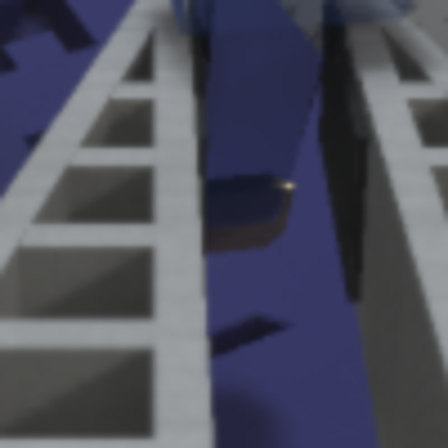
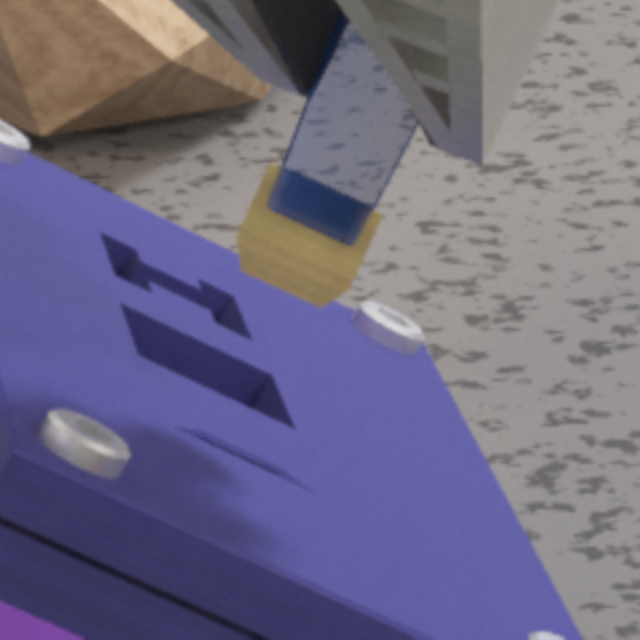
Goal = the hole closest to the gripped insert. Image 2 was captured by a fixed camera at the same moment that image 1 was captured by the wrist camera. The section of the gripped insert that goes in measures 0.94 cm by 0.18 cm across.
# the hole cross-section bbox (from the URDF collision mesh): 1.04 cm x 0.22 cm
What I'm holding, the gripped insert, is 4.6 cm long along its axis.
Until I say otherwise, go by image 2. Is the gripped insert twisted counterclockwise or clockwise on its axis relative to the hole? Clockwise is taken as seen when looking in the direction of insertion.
Clockwise

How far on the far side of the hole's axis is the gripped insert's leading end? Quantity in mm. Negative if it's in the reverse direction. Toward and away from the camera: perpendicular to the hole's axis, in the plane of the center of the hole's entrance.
1.1
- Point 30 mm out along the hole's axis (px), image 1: (314, 115)
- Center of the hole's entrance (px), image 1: (237, 334)
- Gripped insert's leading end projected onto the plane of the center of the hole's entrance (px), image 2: (204, 429)
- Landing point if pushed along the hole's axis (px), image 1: (199, 329)
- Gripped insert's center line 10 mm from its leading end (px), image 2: (337, 168)
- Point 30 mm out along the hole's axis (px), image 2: (434, 108)

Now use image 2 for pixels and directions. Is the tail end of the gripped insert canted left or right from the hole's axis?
Left

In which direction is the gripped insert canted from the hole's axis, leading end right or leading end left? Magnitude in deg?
5° right
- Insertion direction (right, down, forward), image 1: [-0.17, 0.68, 0.71]
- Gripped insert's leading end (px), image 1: (226, 246)

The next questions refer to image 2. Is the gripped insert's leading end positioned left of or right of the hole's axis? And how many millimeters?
3.4 mm left
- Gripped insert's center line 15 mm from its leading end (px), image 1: (248, 131)
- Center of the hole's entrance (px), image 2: (241, 453)
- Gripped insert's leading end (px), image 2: (282, 288)

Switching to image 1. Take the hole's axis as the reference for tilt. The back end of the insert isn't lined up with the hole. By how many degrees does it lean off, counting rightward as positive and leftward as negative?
-5°

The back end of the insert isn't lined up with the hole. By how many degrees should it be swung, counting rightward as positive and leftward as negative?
+5°
